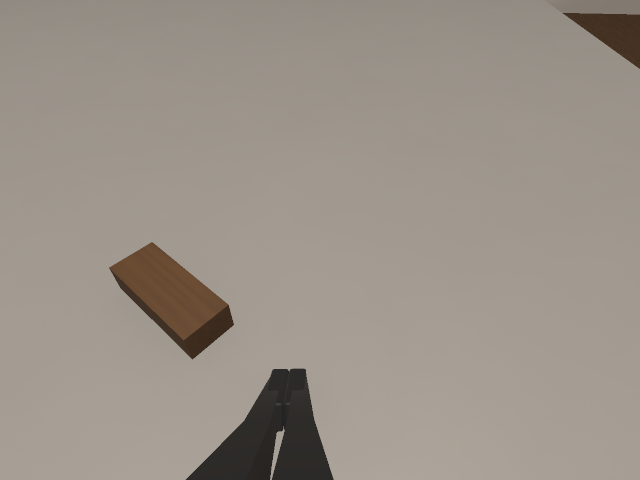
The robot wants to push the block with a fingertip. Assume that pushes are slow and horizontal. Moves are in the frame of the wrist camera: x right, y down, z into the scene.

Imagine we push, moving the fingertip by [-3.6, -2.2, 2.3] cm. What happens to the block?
It slides, and turns counterclockwise by about 5° (seen from above).

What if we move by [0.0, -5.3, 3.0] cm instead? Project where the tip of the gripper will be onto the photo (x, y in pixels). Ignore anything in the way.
[294, 238]
